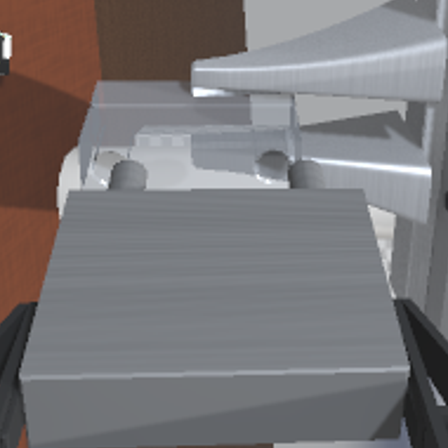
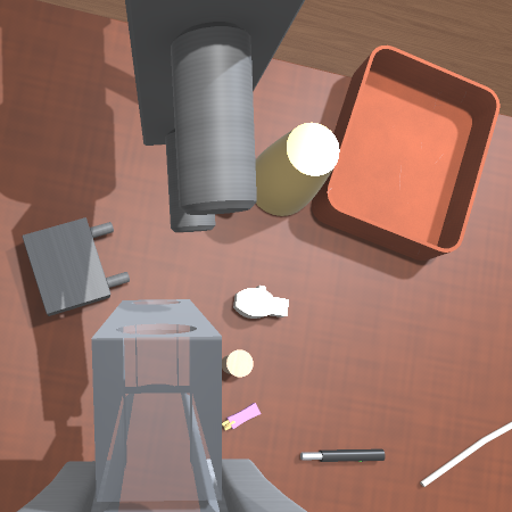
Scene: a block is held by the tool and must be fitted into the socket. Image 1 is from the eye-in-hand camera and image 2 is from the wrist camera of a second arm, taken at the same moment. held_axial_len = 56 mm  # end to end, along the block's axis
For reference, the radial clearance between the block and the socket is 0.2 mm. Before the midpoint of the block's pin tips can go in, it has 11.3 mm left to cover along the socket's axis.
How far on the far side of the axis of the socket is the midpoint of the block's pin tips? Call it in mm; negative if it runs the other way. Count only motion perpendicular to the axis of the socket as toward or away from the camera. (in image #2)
-5.2

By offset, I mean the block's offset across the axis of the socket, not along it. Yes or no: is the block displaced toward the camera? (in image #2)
Yes

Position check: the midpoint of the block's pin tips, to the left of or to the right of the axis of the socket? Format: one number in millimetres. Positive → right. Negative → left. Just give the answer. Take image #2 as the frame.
6.0

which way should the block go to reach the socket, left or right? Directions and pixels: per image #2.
left

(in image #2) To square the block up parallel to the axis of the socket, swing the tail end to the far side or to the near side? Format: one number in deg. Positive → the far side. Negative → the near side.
0

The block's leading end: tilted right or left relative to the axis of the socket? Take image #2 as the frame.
right
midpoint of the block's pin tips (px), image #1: (217, 172)
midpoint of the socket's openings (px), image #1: (191, 167)
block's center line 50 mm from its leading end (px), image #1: (217, 375)
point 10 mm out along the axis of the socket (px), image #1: (189, 194)
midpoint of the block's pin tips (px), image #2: (202, 223)
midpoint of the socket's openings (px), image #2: (156, 312)
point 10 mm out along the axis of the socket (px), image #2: (155, 237)
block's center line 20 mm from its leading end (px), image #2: (193, 49)
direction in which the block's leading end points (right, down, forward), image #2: [0.06, 0.99, 0.13]
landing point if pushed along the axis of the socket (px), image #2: (202, 316)
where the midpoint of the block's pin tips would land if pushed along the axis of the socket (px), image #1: (218, 143)

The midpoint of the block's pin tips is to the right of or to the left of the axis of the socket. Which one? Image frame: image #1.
right

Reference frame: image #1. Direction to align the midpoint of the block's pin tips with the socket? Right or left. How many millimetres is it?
left, 5.3 mm
